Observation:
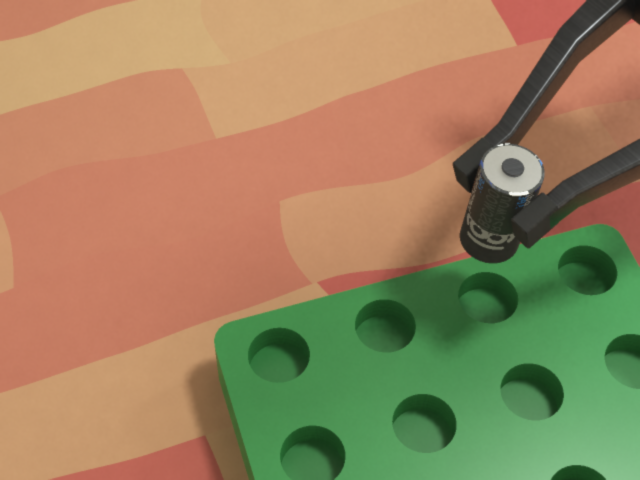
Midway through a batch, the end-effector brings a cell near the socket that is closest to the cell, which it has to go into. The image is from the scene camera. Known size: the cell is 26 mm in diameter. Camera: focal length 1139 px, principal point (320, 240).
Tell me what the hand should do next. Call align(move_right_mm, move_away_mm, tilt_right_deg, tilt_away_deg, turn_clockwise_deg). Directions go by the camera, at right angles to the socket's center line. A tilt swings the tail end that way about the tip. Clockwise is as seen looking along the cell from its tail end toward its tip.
align(5.9, -2.7, -3, -1, 0)
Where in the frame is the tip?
(489, 238)
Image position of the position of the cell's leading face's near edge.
(483, 262)
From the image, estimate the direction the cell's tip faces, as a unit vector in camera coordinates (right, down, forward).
[-0.06, 0.56, 0.83]
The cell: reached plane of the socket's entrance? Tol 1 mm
No
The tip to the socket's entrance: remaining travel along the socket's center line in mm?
42.0 mm
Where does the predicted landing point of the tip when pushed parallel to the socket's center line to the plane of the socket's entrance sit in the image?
(476, 289)
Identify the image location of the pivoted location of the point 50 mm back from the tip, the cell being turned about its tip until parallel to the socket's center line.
(506, 168)
